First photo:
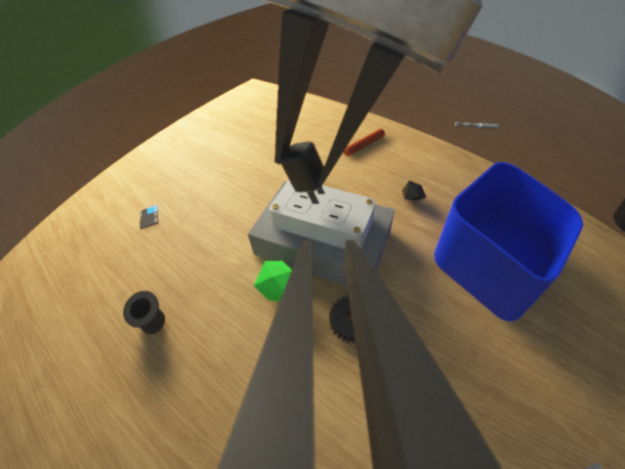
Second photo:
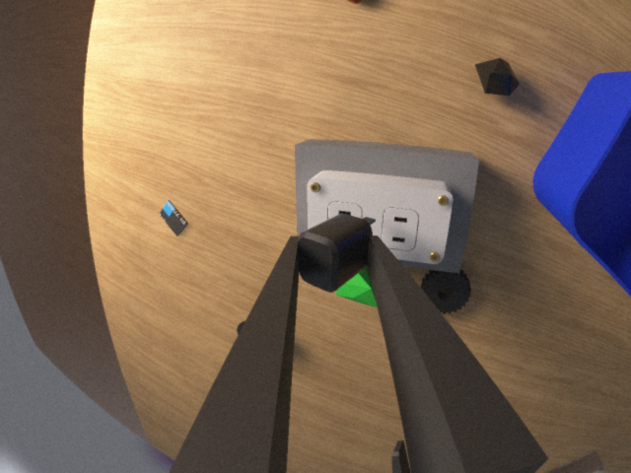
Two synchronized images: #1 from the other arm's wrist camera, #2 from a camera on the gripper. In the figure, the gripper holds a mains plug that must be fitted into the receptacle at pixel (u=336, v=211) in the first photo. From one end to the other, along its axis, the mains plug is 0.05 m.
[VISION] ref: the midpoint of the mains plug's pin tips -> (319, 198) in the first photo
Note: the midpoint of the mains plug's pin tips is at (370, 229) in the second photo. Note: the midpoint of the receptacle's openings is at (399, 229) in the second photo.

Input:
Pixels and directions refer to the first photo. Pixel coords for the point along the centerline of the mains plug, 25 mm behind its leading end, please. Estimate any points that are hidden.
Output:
(307, 175)
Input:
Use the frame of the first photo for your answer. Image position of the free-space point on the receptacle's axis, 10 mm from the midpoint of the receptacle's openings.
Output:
(336, 203)
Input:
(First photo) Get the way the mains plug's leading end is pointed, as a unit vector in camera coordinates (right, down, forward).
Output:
[0.37, 0.68, 0.63]
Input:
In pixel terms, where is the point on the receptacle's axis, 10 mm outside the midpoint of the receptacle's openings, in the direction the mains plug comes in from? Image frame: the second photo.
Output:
(398, 236)
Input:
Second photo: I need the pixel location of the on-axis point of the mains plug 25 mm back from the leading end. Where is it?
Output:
(345, 244)
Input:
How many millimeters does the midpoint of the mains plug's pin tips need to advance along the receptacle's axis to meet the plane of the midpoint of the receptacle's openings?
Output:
7.8 mm
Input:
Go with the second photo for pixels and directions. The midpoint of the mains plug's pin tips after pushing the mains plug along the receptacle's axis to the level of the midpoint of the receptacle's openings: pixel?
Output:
(372, 224)
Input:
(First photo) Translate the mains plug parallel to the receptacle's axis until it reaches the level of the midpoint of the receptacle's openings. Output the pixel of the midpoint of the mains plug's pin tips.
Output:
(319, 205)
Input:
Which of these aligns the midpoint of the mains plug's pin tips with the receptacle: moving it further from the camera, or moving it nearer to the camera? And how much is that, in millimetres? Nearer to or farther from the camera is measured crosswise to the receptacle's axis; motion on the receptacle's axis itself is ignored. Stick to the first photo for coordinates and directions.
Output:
nearer, 7.4 mm
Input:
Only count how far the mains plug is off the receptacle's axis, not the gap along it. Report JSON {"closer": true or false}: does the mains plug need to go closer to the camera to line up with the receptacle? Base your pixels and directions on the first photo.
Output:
{"closer": true}
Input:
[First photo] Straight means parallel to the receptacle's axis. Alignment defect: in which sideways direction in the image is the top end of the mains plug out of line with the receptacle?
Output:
Left
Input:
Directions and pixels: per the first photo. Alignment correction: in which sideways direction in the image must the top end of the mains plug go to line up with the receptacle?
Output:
Right
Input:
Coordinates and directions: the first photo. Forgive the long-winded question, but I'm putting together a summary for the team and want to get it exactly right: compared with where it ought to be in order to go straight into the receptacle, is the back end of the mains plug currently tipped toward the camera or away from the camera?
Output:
Away
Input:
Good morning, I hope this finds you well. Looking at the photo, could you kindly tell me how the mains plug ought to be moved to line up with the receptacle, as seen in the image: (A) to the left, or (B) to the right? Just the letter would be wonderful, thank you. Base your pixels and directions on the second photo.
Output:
B
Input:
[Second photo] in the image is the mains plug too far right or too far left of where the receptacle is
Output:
too far left
